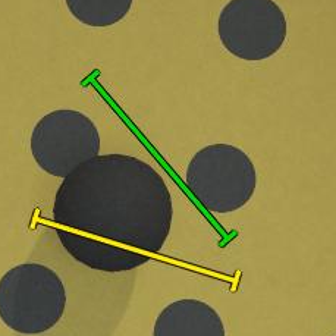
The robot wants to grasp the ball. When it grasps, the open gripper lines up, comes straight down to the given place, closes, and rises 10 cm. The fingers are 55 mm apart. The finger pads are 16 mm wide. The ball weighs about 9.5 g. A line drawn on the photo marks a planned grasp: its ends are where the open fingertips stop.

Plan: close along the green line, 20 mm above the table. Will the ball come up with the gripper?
No
